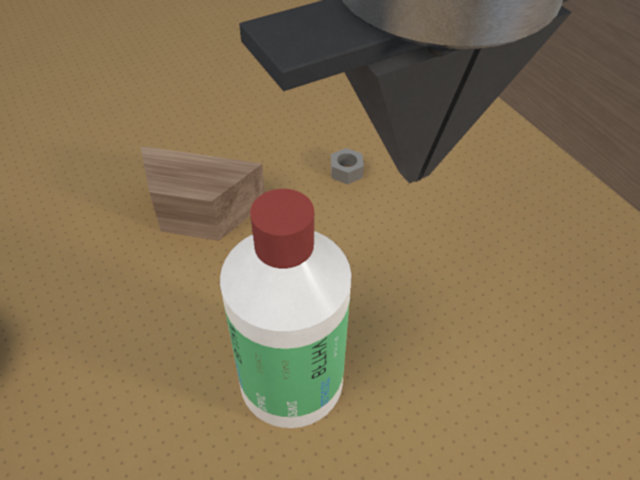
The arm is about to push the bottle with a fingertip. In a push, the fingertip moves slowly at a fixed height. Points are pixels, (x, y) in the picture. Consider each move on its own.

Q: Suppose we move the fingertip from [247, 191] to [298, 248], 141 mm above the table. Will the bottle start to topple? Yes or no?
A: Yes

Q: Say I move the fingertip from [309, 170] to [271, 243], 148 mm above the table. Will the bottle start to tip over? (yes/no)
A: yes
